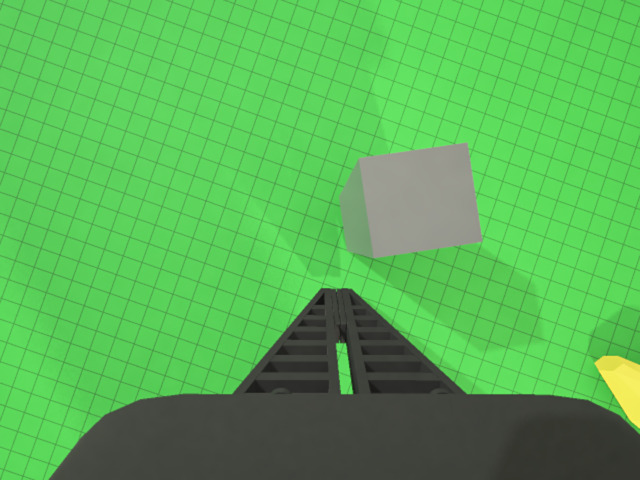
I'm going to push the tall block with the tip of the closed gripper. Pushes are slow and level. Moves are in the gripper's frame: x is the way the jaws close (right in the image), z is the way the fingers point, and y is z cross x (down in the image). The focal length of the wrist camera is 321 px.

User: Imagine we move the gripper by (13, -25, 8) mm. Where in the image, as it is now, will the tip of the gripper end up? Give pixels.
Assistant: (363, 242)

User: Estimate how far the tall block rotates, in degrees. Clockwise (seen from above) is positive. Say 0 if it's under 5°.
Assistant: 9

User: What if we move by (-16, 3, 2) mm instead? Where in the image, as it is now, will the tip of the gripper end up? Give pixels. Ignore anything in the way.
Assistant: (303, 301)
